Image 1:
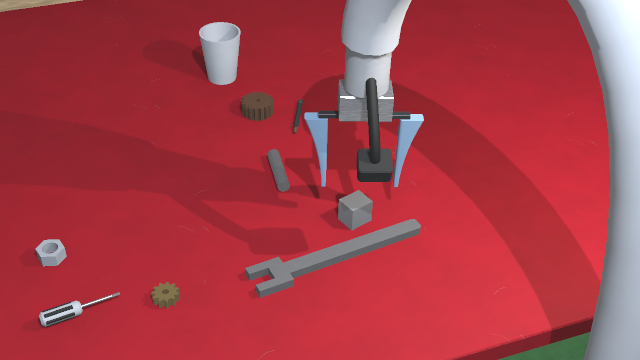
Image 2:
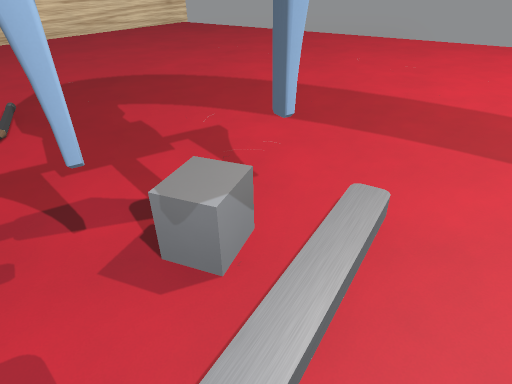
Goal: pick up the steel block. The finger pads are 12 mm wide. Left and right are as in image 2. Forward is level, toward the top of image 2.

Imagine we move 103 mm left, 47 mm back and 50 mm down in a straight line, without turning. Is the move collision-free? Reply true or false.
false
